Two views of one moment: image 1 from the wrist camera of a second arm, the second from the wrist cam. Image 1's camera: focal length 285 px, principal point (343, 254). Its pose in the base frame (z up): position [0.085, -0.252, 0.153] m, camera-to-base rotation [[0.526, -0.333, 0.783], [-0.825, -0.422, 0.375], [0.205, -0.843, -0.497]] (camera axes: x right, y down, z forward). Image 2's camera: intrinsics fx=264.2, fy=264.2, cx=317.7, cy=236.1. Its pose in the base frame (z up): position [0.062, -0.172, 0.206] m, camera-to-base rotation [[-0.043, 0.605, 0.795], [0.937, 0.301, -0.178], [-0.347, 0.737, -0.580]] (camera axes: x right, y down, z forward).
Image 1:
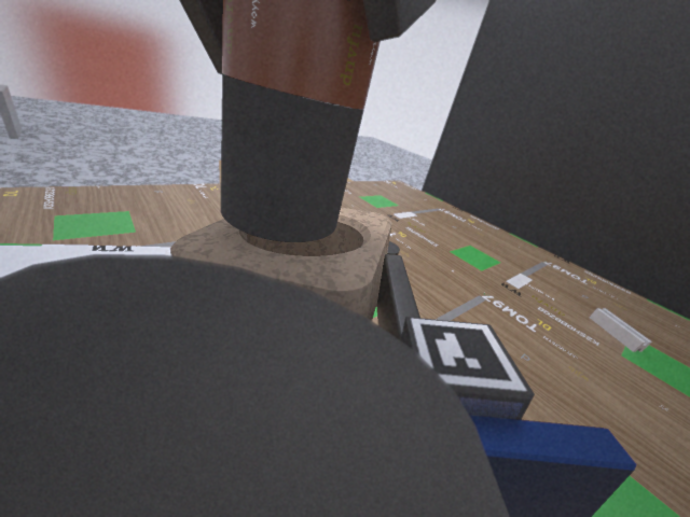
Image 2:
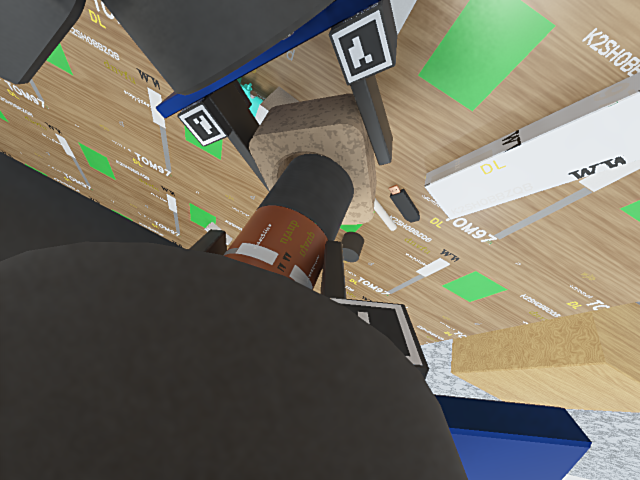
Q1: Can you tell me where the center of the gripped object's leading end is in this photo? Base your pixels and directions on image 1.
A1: (281, 215)
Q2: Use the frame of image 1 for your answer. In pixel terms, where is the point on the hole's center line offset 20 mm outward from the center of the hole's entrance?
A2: (308, 161)
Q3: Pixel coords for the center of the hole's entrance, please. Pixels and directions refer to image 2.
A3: (311, 186)
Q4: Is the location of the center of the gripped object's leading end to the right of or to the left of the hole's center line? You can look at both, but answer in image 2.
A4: right
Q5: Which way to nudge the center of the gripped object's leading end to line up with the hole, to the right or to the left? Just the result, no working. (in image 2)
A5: left
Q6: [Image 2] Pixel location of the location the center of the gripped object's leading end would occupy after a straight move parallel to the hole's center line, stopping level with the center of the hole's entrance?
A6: (321, 178)
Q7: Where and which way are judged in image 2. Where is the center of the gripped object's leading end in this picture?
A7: (319, 184)
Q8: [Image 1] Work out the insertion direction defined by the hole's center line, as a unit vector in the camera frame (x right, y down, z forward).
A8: [-0.08, 0.90, 0.42]
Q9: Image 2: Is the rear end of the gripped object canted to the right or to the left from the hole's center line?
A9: left
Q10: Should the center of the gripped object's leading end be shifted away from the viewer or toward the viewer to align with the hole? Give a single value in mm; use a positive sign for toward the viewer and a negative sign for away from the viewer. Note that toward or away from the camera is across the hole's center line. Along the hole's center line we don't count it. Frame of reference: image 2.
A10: -6.9
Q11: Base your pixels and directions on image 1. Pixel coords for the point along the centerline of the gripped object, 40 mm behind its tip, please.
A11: (302, 53)
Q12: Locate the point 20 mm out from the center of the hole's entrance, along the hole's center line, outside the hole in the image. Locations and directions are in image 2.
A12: (301, 216)
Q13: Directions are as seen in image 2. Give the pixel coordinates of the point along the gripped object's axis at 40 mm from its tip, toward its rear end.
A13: (281, 252)
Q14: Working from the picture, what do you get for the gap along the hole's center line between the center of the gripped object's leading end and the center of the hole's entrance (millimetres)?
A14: 4.5 mm
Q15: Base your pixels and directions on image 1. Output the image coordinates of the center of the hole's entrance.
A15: (307, 228)
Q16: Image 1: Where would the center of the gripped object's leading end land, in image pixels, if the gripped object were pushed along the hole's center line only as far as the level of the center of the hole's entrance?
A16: (281, 229)
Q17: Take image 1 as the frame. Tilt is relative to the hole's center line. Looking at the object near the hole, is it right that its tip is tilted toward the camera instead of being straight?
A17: No
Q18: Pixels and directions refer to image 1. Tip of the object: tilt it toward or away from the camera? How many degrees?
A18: Toward, 6°
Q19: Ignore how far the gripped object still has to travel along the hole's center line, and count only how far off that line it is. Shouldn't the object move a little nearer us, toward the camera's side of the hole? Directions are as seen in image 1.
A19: No
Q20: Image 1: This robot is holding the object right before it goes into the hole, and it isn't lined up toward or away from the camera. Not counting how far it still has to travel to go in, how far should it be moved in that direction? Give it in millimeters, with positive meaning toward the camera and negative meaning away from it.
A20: -1.4 mm
